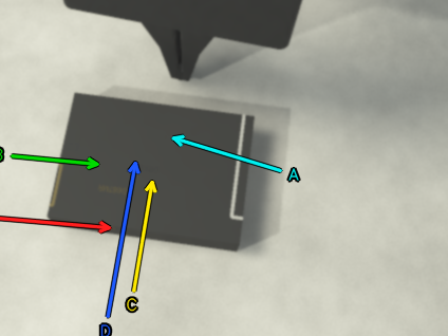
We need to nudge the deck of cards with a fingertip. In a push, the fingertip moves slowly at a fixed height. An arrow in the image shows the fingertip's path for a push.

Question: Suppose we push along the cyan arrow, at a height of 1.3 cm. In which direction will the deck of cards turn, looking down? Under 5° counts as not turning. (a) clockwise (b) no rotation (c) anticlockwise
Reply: c
